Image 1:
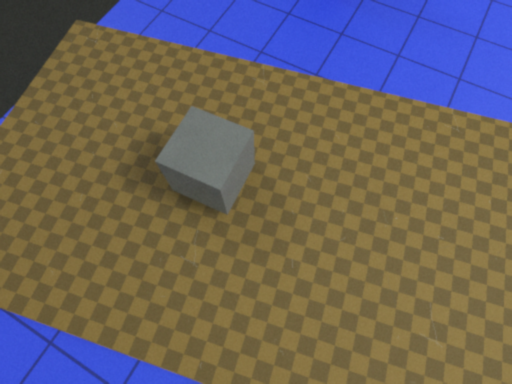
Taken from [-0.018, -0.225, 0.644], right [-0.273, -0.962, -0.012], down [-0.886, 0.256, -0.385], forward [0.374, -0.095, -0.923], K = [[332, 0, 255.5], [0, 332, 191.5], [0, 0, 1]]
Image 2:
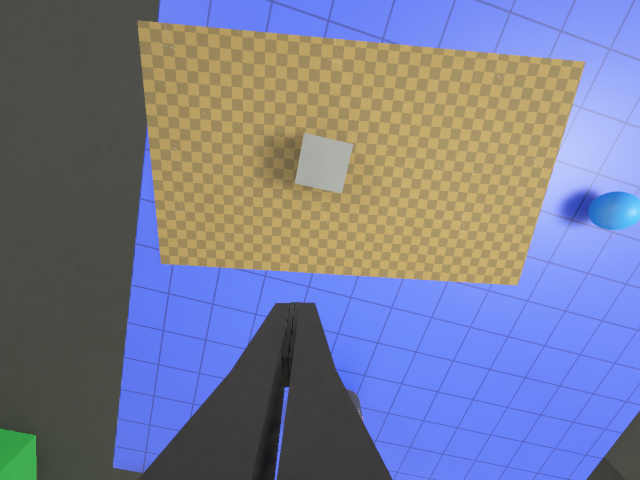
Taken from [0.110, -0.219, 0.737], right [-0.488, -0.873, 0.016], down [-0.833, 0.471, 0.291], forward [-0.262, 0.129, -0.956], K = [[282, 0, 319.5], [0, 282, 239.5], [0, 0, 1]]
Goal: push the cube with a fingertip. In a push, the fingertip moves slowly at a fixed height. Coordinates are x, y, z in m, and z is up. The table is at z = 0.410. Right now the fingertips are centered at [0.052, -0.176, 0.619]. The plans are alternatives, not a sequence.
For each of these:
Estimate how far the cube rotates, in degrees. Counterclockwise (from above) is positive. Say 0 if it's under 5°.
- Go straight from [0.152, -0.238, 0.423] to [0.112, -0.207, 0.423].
34
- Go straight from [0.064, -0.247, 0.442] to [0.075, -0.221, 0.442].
-26
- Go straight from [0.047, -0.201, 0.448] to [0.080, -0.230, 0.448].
25
